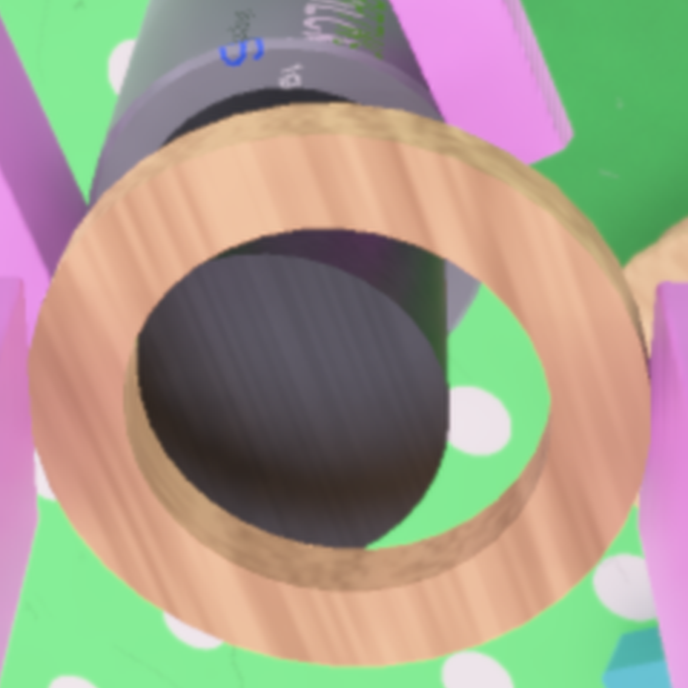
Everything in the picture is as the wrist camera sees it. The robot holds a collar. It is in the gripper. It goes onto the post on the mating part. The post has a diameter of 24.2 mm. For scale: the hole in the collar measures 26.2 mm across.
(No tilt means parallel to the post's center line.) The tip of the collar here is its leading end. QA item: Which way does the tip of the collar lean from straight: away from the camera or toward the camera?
The tip leans 2° toward the camera.

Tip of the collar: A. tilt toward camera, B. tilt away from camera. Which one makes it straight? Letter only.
B

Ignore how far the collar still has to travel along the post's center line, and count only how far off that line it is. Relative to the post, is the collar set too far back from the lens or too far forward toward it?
Too far forward toward the lens, 6.6 mm.

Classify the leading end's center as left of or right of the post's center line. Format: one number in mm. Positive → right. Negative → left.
4.6

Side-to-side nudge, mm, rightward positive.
-4.6 mm

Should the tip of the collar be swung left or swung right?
It should be swung left.

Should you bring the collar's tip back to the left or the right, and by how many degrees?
The left, 3°

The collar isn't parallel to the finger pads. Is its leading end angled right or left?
Right
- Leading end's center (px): x=342, y=378
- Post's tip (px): x=267, y=418
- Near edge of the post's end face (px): x=280, y=255
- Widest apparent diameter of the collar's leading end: 607 px
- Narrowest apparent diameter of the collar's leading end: 514 px
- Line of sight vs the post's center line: 31°
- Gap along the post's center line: 5.4 mm
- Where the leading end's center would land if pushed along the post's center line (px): x=345, y=337
